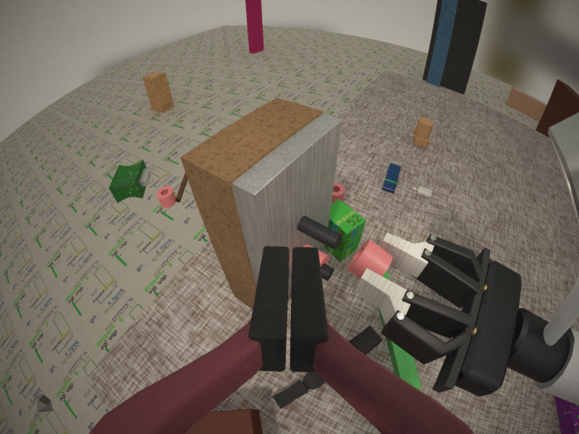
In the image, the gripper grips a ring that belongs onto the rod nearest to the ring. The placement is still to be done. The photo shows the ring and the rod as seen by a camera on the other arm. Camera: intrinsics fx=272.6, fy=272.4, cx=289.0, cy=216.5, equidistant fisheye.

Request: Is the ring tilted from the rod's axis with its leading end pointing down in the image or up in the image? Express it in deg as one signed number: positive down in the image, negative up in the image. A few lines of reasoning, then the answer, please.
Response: Leading end at (358, 253)
10 mm back along its center line: (369, 262)
If it were straight, that would be at (371, 260)
The difference has a component of 2.4 px down in the image
At about 1.49 px/mm, that's 2.4 / 1.49 = 1.6 mm
Its tail end leans asin(1.6 / 10) = 9° that way, so its leading end points up in the image
So: -9
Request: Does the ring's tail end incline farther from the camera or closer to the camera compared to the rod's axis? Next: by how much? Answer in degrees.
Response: 14° farther
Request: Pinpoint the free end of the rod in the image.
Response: (338, 242)
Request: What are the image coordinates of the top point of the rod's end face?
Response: (342, 234)
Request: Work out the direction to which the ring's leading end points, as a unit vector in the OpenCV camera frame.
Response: [-0.79, -0.60, 0.15]
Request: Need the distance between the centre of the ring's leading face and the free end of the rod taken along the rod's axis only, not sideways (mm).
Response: 14.7
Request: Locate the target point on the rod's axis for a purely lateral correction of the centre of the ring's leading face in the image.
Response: (357, 252)
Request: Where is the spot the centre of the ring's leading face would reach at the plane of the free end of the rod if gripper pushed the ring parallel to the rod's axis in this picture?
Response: (339, 244)
